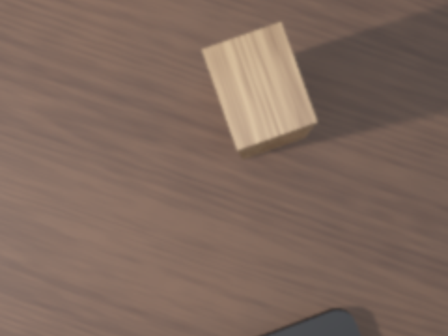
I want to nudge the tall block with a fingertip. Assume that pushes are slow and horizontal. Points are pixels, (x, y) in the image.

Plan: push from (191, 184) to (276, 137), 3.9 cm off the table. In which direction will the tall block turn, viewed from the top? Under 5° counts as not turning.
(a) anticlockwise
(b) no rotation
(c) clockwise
a
